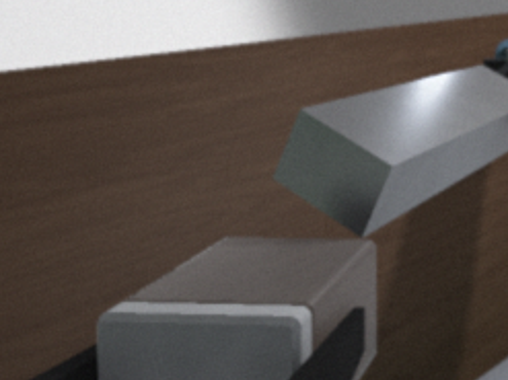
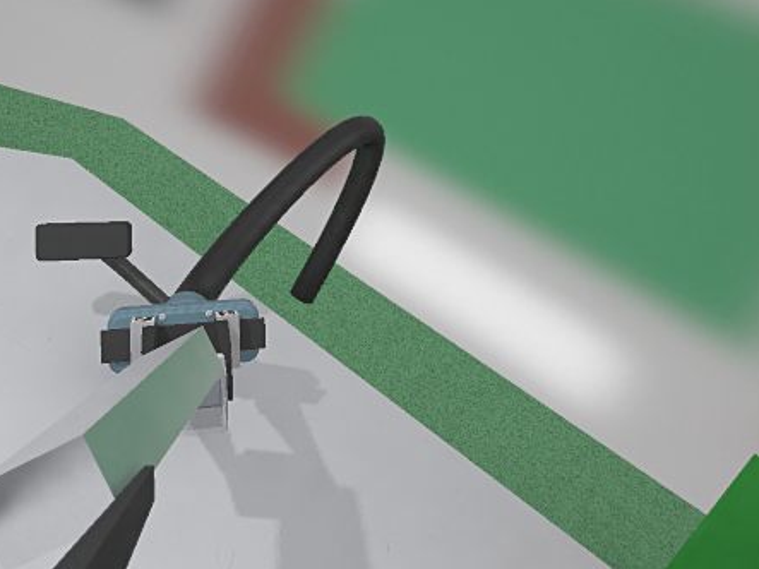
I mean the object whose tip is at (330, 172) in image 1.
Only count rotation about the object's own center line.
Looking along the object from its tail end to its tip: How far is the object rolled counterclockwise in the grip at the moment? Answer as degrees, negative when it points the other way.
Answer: +25
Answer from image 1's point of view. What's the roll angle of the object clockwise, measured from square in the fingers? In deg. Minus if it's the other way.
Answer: +25
